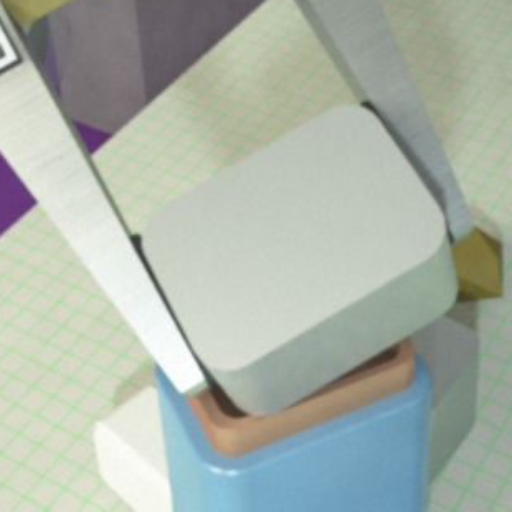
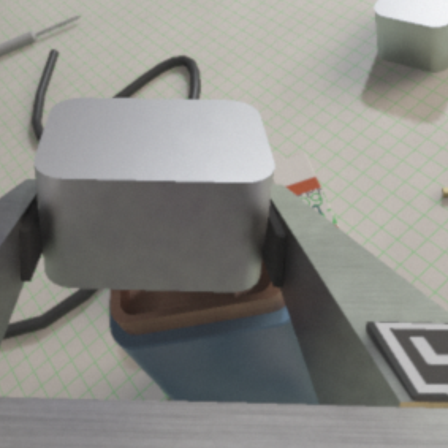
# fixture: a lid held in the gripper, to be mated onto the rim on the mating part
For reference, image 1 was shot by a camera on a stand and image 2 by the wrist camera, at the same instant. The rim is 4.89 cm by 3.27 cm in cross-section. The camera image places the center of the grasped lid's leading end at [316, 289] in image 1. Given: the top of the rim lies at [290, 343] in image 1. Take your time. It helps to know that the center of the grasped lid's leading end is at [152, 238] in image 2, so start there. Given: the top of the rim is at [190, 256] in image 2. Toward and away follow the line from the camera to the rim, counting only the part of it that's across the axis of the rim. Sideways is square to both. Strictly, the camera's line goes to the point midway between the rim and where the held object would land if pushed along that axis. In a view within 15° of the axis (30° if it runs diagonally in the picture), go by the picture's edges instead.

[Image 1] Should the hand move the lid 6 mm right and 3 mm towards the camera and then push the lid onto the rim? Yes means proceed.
No. That move goes the wrong way. Tilt the lid's top 9 degrees right and 25 degrees away from the camera, pivoting on its lower end. Shift the lid 6 mm left and 3 mm towards the camera. Then guide it straight on.
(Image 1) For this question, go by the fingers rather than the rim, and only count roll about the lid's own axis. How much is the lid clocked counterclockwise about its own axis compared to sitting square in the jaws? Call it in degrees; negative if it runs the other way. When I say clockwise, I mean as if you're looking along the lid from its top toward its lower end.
0
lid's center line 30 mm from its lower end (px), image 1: [292, 236]
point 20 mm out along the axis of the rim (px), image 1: [287, 277]
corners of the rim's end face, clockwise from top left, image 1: [162, 331], [352, 263], [423, 356], [218, 436]
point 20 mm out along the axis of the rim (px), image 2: [169, 221]
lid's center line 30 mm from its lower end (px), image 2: [154, 145]
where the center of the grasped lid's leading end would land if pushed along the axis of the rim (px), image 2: [167, 261]
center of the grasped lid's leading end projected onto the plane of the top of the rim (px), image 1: [318, 332]
